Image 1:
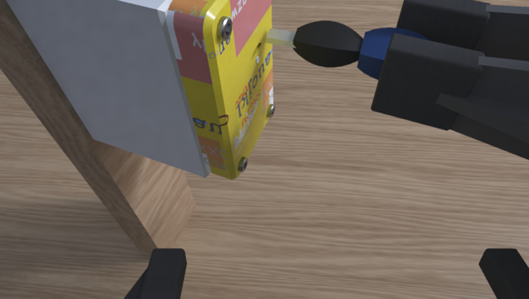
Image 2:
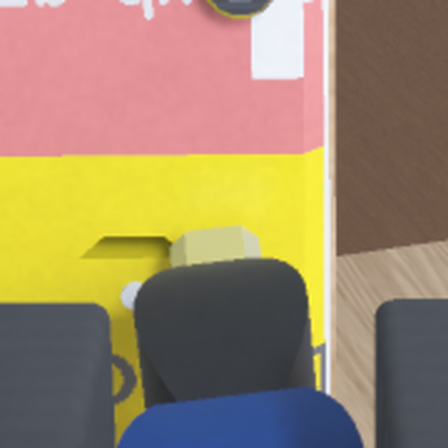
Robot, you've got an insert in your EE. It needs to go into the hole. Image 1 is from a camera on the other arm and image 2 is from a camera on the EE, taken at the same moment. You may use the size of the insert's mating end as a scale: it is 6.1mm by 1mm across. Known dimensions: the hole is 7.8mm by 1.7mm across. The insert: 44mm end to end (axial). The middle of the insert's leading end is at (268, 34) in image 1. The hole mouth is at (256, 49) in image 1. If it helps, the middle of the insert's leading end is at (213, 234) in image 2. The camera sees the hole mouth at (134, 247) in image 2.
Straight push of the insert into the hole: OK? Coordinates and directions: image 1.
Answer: Not yet. Swing the insert's tail end 3.5° toward the bottom of the picture and 3.6° toward the viewer, pivoting on its tip. Twist it 4.3° clockwise, as seen from its tail end. Shift the insert 5 mm toward the bottom of the picture and 3 mm toward the viewer. Then push it straight in.

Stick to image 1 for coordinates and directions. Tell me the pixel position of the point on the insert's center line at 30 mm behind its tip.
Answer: (375, 52)

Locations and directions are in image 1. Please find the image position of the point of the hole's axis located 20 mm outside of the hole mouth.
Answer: (325, 66)

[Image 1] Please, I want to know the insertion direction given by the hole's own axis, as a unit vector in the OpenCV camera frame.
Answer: [-0.93, -0.29, 0.24]

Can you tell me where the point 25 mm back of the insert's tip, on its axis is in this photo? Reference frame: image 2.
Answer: (234, 425)

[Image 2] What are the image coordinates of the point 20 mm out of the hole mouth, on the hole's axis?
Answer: (105, 395)

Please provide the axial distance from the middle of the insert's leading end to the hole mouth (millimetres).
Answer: 1 mm

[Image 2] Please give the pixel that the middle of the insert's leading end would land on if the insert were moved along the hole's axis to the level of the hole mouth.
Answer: (214, 225)

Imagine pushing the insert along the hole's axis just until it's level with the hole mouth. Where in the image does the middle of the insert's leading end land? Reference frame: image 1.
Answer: (263, 32)

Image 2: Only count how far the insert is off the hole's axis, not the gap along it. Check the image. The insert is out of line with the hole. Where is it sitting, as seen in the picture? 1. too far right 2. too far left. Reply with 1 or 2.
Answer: 1

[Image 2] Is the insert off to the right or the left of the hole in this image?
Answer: The right
